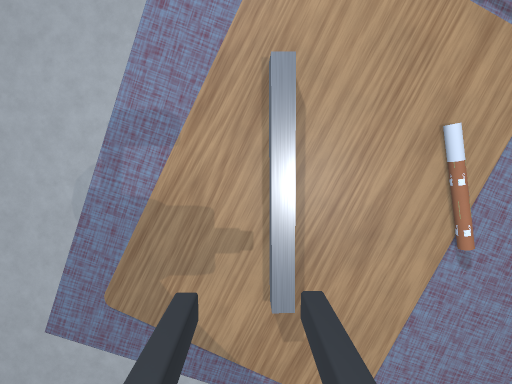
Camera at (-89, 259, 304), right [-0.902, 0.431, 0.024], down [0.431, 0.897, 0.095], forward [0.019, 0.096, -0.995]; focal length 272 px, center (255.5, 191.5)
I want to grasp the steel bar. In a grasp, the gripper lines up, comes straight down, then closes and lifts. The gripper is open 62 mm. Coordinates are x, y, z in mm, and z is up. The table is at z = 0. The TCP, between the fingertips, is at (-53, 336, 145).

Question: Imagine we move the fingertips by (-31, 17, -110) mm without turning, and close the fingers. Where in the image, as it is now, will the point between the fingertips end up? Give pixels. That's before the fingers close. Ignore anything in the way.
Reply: (284, 252)

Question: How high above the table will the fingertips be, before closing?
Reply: 36 mm

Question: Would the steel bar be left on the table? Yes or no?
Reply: Yes

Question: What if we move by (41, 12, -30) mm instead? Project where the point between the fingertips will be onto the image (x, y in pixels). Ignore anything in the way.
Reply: (205, 322)

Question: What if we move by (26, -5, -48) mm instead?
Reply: (217, 282)
